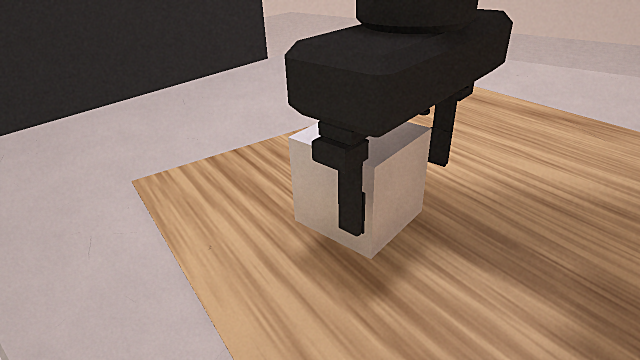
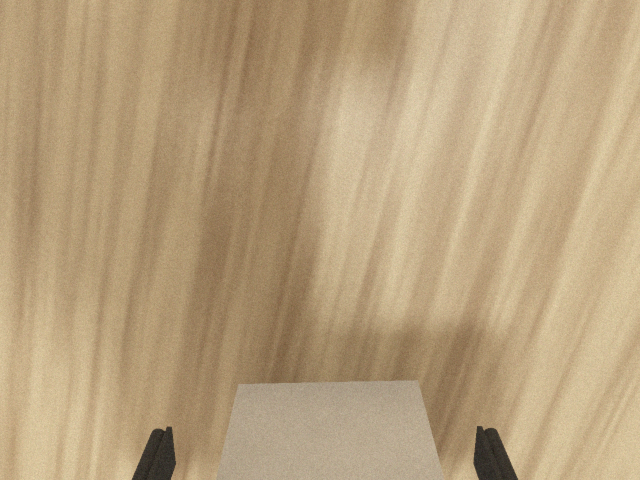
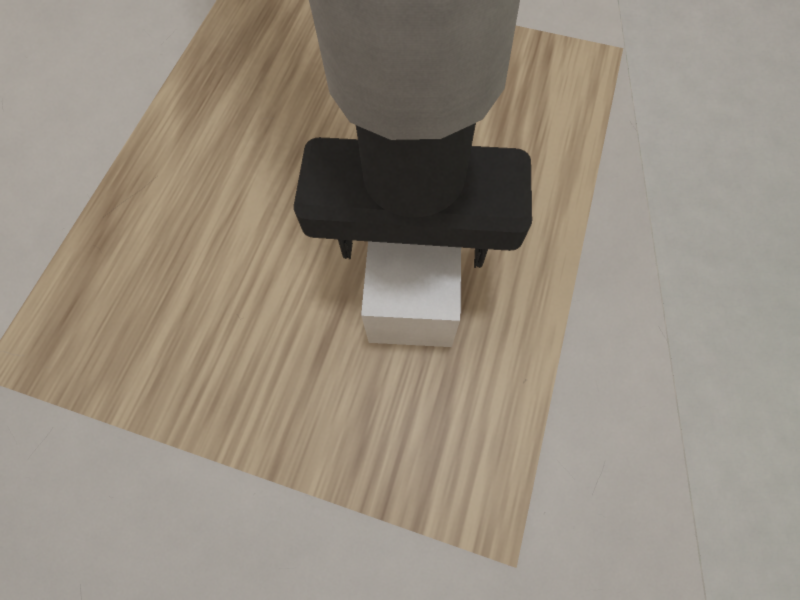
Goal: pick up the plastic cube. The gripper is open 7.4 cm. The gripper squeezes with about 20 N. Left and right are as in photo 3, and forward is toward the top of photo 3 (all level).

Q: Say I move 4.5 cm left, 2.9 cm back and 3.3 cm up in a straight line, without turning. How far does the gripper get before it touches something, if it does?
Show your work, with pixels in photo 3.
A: Path of the gripper's tip: (412, 255) to (327, 277)
Height above the table: 2.4 cm to 5.8 cm
After 1.6 cm, a finger hits the plastic cube at (460, 259).
Answer: About 1.6 cm
